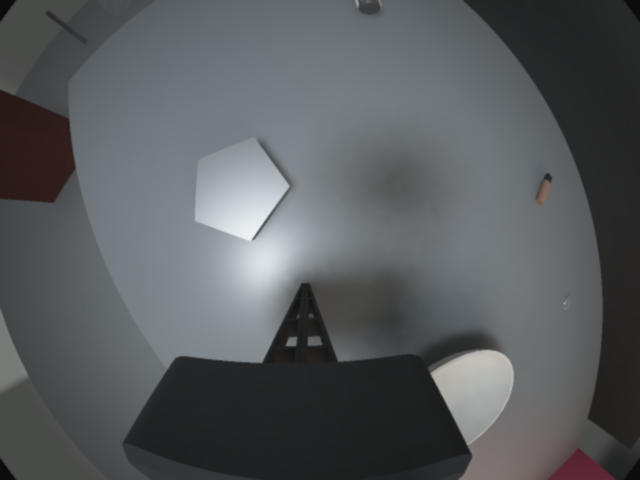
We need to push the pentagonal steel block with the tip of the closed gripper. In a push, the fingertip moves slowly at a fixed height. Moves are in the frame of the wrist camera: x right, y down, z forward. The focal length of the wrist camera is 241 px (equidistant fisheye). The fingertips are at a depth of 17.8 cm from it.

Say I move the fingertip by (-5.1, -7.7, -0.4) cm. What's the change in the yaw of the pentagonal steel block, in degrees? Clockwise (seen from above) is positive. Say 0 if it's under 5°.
0

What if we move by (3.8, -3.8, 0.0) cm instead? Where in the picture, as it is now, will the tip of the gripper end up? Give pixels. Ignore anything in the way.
(357, 238)

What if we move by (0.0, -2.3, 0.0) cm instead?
(305, 259)
